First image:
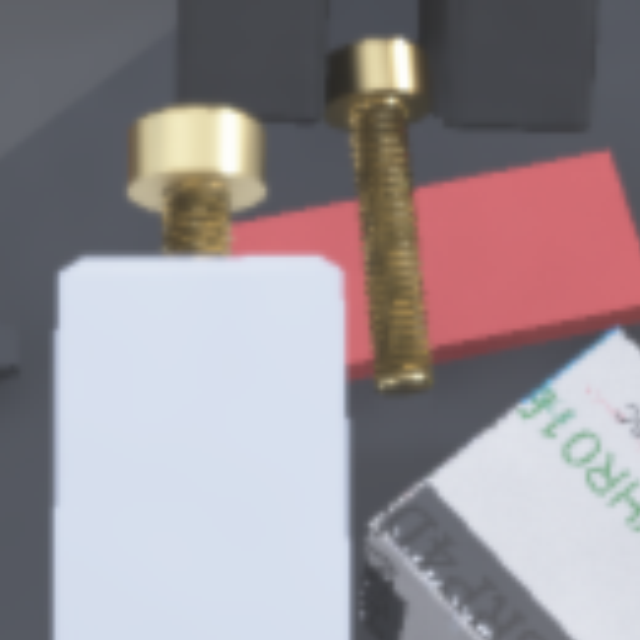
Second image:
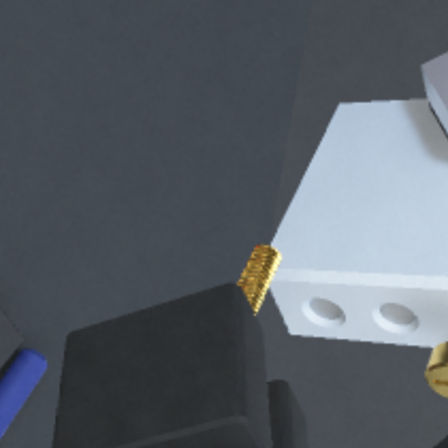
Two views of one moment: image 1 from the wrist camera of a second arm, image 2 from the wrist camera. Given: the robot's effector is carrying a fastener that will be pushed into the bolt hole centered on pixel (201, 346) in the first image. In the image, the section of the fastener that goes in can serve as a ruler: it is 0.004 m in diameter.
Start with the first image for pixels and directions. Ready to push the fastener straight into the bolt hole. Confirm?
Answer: Not yet. Swing the fastener's tail end 4° right, pivoting on its tip. Move the fastener 12.5 mm left and 14.9 mm closer to the camera. Then push it straight in.
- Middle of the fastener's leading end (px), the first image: [404, 388]
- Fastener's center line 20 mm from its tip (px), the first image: [376, 104]
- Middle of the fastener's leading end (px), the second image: [268, 253]
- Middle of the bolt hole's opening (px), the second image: [395, 318]
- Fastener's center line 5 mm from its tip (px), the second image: [254, 282]
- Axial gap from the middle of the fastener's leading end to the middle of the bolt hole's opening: 0.9 mm
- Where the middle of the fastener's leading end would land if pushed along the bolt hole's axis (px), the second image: [270, 248]
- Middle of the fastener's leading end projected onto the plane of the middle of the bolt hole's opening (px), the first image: [404, 401]
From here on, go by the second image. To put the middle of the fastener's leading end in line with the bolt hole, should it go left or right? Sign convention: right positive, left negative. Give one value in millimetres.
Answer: 19.1
